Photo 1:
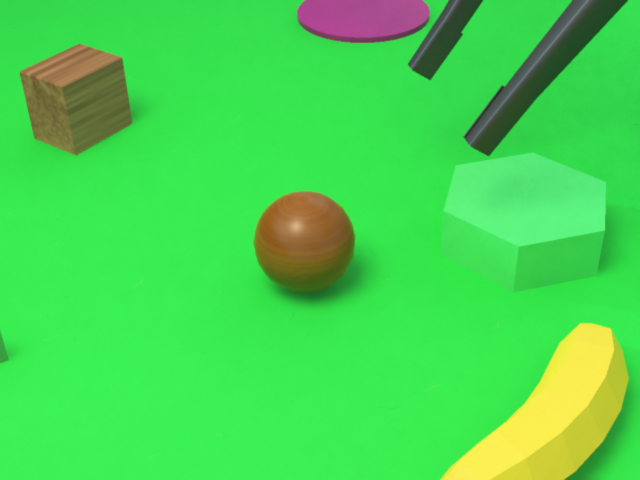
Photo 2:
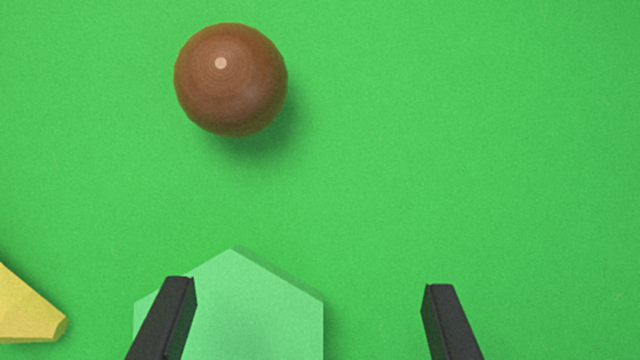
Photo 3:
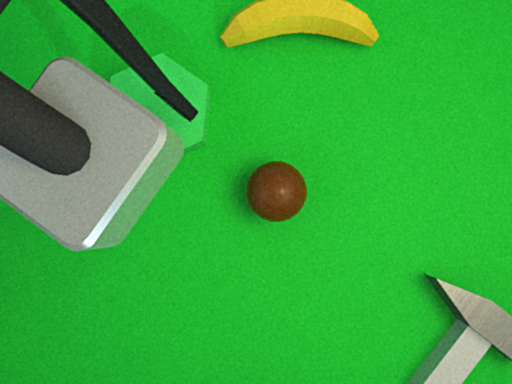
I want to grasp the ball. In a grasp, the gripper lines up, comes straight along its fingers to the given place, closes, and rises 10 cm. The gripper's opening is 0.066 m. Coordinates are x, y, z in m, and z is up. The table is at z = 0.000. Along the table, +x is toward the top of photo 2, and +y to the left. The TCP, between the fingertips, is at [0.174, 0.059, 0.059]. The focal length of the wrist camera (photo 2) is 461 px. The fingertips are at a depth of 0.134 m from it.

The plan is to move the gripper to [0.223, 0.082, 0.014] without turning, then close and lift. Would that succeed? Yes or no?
No
